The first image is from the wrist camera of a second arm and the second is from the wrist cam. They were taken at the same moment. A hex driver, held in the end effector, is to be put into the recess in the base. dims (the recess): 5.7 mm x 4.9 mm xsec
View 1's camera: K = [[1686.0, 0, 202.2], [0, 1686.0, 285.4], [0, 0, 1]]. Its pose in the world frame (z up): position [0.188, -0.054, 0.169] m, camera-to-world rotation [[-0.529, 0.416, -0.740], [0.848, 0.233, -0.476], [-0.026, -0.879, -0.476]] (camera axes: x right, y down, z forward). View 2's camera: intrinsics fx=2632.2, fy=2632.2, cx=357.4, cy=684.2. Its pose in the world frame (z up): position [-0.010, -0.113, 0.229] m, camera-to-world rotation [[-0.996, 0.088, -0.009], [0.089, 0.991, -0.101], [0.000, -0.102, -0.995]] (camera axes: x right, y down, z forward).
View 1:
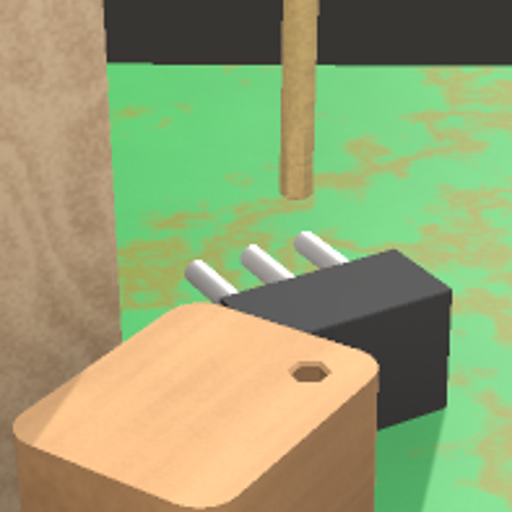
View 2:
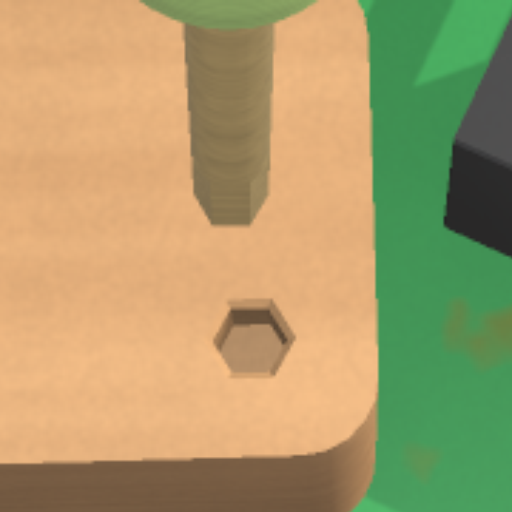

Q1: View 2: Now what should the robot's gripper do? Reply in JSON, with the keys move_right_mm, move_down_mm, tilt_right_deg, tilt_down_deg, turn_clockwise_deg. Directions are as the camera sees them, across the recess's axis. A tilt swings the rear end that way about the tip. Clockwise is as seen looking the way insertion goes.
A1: {"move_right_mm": 0.0, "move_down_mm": 2.5, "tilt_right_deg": -3, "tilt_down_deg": 0, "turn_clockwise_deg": -2}
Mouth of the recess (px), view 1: (309,371)
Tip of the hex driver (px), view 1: (295,195)
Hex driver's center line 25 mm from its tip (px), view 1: (299,30)
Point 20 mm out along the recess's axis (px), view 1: (310,255)
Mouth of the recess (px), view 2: (249,338)
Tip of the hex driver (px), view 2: (231,195)
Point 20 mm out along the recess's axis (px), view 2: (237,270)
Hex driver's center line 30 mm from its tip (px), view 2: (229,33)
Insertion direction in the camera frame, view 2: [0.00, 0.10, 0.99]
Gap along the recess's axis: 29.2 mm
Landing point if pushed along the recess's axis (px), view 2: (249,305)
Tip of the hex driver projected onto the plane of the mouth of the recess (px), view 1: (295,366)

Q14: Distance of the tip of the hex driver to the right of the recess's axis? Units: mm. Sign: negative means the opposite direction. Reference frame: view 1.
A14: -2.1

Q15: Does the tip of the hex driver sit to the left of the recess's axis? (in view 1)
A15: Yes
